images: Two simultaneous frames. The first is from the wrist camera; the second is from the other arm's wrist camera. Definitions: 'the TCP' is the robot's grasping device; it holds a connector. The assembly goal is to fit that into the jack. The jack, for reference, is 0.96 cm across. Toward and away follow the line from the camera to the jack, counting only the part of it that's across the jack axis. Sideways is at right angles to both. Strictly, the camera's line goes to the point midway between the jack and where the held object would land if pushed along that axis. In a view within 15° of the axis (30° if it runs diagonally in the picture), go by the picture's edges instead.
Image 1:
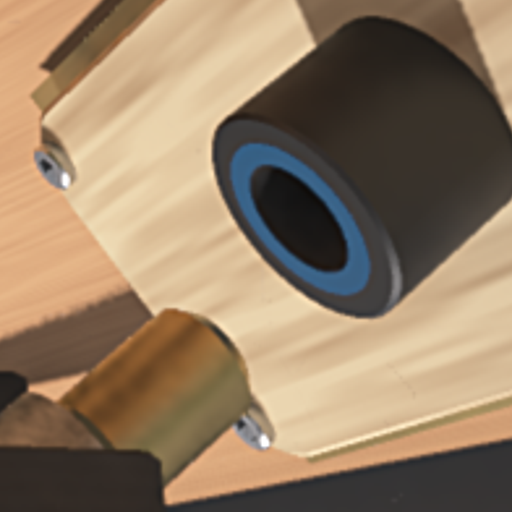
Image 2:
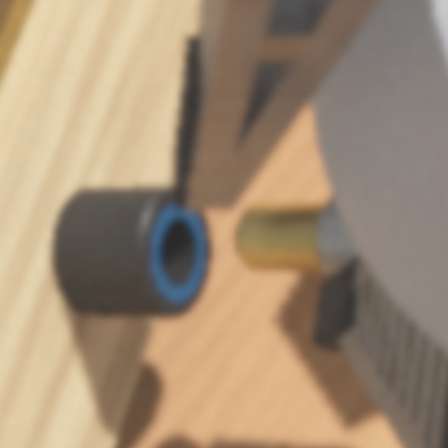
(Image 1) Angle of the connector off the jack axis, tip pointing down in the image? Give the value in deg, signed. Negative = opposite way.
-0.5
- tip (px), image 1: (215, 350)
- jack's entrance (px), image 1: (298, 218)
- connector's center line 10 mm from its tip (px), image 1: (120, 434)
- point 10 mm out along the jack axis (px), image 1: (209, 294)
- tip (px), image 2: (246, 237)
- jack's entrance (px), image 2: (178, 252)
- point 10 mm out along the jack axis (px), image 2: (242, 253)
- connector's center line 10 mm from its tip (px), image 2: (314, 237)
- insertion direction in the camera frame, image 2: [-0.79, -0.06, 0.61]
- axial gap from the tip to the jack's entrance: 12.1 mm
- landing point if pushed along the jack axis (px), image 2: (168, 236)
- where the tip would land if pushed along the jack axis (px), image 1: (324, 256)
